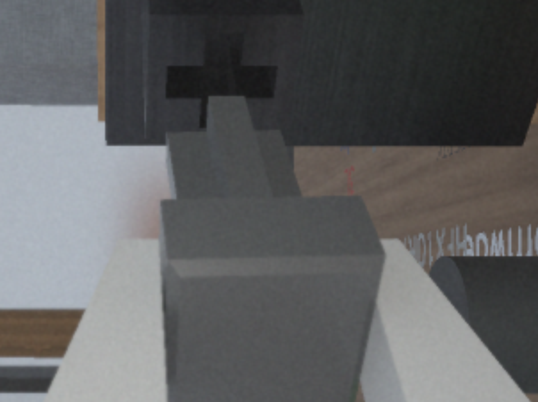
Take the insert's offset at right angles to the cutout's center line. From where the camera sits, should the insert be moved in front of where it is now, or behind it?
in front
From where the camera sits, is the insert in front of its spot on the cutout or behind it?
behind
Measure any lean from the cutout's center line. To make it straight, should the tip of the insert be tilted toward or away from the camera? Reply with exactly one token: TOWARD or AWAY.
TOWARD
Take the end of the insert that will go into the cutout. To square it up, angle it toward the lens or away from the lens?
Toward the lens
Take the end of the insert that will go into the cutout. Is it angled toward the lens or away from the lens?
Away from the lens
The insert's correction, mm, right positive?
1 mm
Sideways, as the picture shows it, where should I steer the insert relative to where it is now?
Further right
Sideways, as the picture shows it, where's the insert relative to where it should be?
Too far left
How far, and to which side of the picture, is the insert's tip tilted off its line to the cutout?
3° to the left
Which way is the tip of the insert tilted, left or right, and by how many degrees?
Left, 3 degrees
